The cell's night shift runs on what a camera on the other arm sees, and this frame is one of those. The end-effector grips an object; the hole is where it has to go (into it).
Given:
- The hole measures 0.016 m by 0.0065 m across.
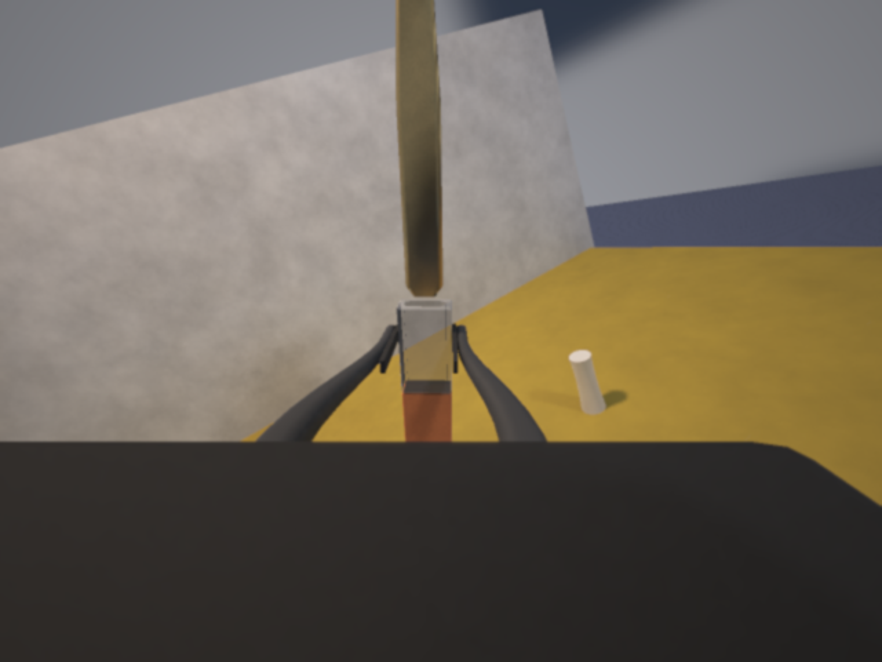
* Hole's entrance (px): (424, 303)
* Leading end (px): (424, 296)
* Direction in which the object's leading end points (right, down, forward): [0.00, 0.93, 0.38]
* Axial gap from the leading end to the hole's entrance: 2.9 mm
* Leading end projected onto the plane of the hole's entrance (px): (424, 303)
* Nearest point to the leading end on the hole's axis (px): (424, 296)
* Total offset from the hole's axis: 0.1 mm
